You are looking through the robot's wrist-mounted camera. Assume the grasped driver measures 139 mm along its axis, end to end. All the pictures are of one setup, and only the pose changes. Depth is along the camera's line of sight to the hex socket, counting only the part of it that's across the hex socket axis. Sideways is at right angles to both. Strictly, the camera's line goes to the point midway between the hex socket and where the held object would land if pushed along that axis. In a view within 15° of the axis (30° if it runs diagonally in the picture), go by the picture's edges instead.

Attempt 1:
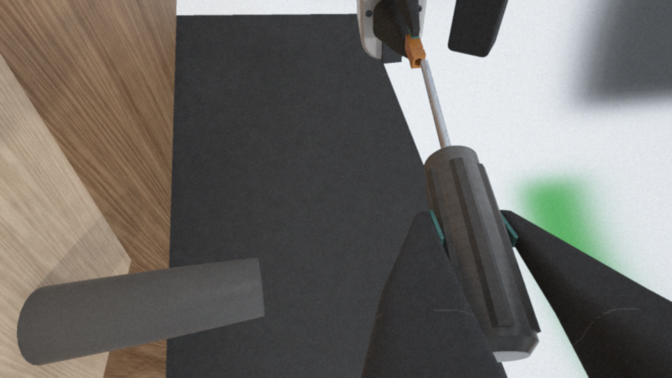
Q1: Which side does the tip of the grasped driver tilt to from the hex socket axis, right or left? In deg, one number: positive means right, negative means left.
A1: 3
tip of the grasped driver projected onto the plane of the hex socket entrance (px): (421, 56)

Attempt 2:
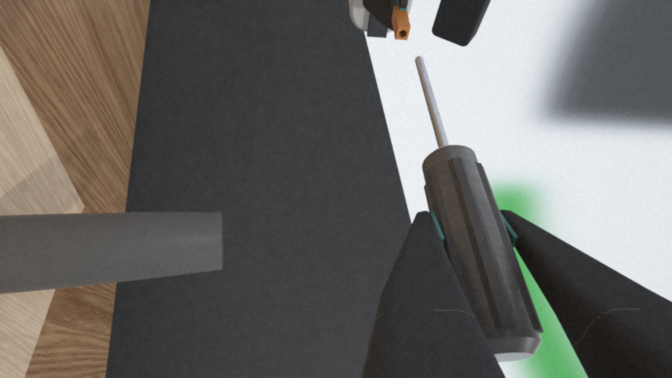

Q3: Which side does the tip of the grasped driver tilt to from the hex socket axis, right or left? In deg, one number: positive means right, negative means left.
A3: -2
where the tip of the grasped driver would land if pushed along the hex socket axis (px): (412, 33)

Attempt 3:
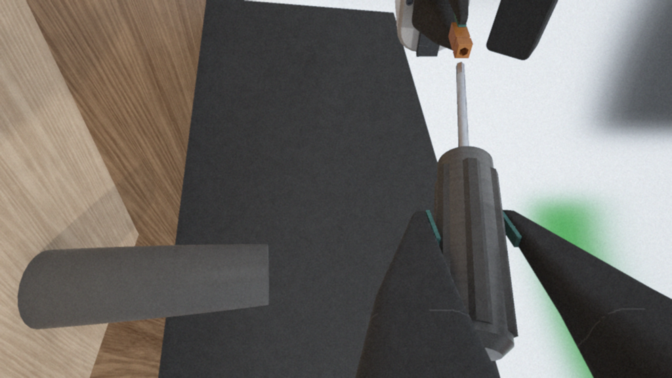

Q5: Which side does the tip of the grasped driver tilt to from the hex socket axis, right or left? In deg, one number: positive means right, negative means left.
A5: 7
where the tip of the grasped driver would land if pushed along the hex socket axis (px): (459, 64)

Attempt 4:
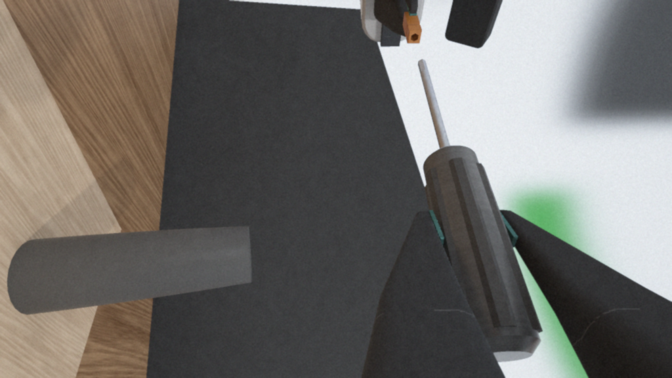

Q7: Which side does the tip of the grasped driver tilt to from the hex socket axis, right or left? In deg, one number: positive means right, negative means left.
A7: 0
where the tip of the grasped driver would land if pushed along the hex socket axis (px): (414, 37)
